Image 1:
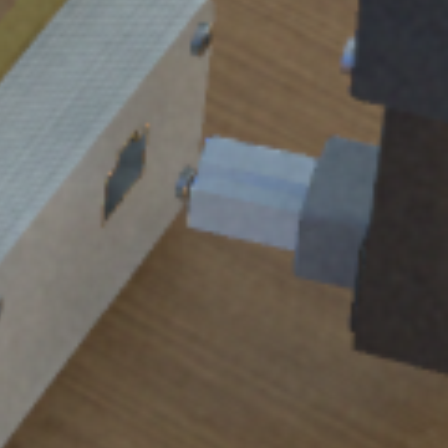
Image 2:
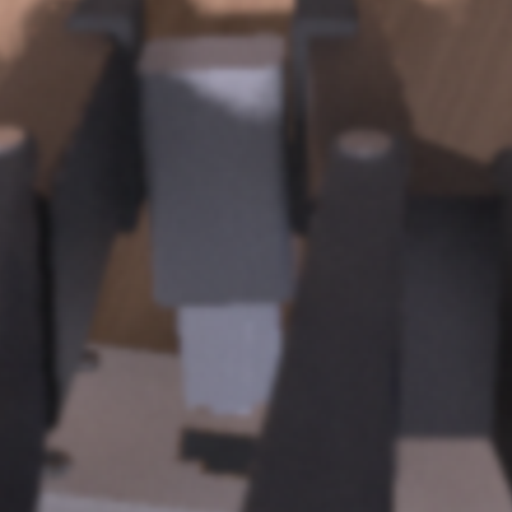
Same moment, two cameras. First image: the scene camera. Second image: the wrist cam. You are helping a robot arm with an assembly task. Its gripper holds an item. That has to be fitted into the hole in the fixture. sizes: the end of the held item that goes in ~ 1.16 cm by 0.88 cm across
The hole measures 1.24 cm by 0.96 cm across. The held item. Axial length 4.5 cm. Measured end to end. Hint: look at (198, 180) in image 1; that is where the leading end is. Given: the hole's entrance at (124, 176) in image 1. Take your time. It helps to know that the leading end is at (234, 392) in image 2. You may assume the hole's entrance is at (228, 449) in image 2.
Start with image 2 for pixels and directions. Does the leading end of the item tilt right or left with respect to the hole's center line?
Right
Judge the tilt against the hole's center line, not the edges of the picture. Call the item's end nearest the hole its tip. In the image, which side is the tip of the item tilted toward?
Right
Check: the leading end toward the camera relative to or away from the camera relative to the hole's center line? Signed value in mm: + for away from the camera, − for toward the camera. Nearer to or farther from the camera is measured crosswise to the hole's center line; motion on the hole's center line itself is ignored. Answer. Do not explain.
-3
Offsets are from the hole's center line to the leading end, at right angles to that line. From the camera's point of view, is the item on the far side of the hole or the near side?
The near side
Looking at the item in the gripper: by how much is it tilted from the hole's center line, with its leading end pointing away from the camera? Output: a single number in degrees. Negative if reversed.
0
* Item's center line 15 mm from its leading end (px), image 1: (309, 205)
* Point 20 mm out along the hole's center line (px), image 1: (262, 224)
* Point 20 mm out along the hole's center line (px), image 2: (248, 312)
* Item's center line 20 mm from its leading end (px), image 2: (224, 246)
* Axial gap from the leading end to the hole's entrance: 10 mm
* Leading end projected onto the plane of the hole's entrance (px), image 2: (223, 462)
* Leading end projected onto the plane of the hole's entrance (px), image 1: (128, 156)
